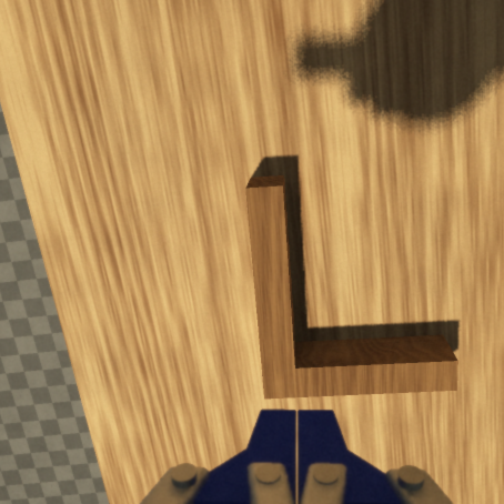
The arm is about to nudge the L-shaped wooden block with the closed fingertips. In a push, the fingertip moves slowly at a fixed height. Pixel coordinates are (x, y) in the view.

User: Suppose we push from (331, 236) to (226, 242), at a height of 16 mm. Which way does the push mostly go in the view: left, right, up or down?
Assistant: left

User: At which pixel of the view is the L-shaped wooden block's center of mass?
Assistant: (316, 321)

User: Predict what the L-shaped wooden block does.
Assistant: It slides, and turns counterclockwise by about 35° (seen from above).
